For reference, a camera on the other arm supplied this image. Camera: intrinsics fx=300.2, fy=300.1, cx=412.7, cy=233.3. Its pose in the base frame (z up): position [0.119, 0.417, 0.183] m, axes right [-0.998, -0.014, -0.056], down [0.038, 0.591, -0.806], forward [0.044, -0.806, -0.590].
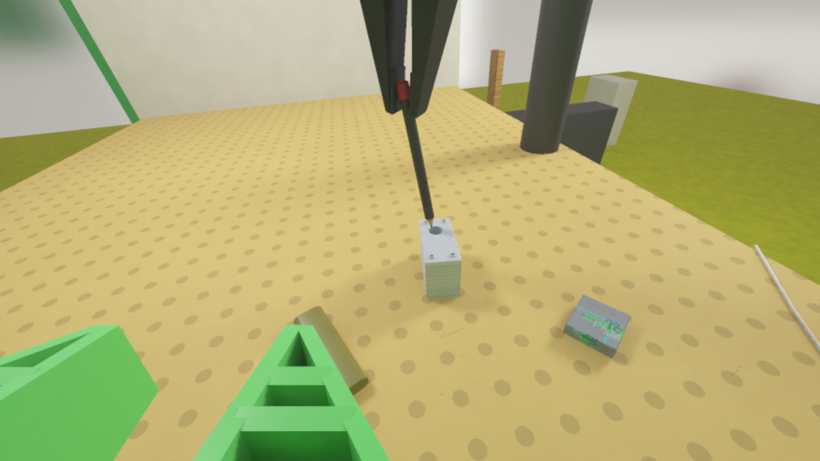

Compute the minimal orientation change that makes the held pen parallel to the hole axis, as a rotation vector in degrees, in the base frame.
[-3, -8, 0]
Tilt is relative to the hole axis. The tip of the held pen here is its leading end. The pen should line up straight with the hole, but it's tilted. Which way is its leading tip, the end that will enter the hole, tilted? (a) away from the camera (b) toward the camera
b
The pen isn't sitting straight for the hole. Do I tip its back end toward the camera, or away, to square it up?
Toward
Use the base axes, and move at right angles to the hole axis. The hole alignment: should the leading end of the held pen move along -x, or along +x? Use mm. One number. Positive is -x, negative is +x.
3.2
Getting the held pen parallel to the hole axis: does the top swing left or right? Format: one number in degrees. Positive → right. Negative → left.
9
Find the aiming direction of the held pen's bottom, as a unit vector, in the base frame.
[-0.15, 0.05, -0.99]
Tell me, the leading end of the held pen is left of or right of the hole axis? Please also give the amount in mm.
3.2 mm left
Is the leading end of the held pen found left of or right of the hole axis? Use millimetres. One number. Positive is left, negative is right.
3.2
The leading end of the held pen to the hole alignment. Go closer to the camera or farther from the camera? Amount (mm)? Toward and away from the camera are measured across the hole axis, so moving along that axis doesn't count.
1.3 mm closer
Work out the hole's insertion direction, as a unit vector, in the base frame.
[0.00, 0.00, -1.00]
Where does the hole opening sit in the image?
(435, 230)
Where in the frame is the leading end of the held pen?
(431, 227)
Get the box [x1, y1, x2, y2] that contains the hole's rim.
[428, 226, 443, 234]
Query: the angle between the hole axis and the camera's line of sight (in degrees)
54
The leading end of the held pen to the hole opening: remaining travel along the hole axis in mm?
2.2 mm
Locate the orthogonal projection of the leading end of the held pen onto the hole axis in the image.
(435, 228)
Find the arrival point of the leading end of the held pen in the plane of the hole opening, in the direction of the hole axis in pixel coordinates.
(431, 229)
